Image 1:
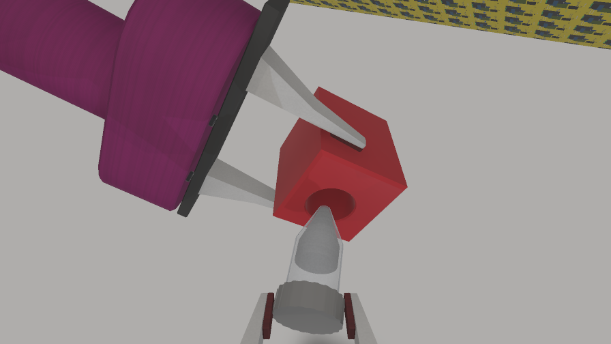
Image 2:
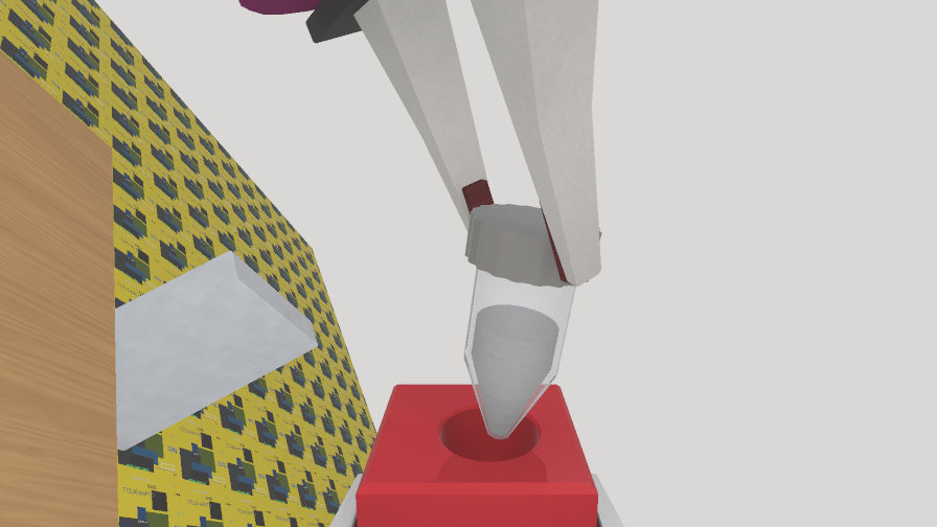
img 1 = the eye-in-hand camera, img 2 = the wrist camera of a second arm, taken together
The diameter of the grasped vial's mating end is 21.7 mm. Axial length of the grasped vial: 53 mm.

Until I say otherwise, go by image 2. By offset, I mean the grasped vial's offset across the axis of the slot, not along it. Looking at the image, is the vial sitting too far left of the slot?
No

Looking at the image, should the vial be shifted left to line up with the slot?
Yes

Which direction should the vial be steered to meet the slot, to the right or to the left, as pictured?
It should be steered to the left.

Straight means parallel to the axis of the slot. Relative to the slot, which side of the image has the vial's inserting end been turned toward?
Left

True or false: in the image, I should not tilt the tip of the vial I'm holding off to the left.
True

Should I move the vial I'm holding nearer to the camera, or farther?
I should move it farther.

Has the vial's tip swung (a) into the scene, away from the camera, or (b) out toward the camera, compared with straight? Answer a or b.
a
